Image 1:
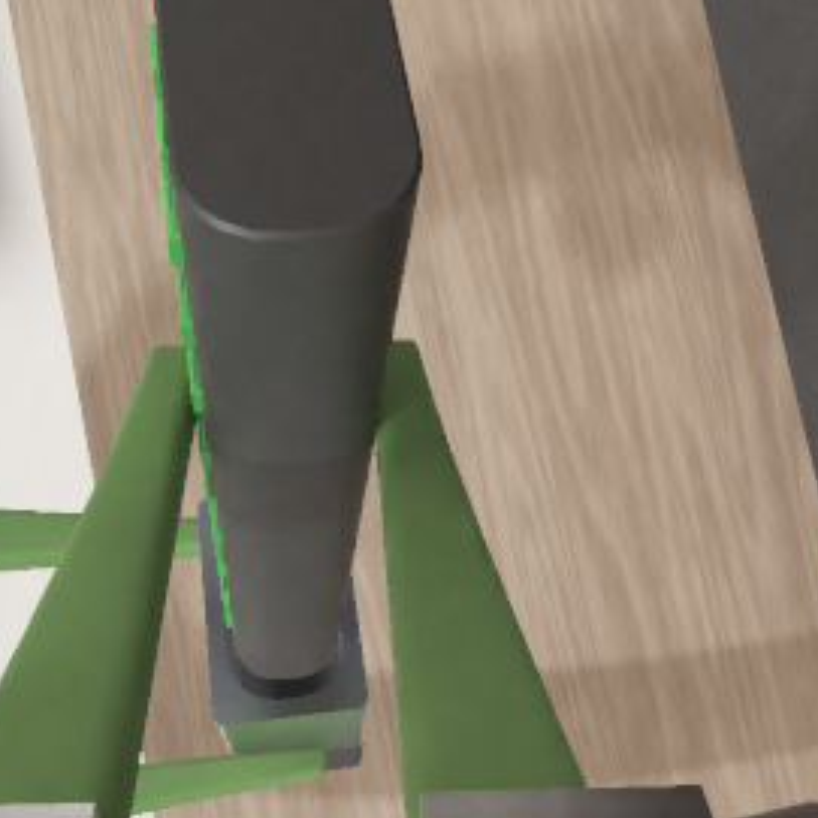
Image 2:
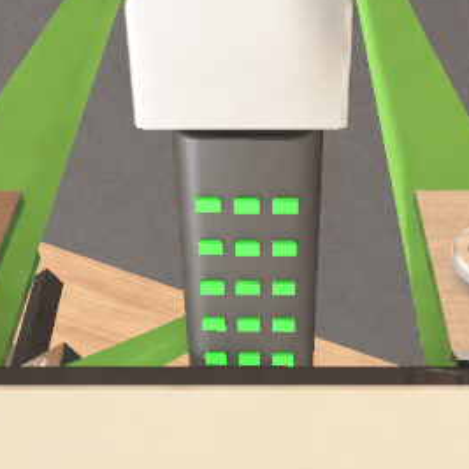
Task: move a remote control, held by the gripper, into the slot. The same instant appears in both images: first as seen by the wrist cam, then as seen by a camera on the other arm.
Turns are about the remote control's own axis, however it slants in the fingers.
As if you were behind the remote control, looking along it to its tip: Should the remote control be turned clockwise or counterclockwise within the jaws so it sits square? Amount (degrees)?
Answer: Clockwise, 6°

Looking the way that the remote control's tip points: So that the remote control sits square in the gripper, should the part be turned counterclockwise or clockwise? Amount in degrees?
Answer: Clockwise, 6°

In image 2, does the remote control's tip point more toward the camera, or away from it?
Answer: Toward

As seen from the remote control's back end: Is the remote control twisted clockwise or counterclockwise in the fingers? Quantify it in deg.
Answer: Counterclockwise, 6°
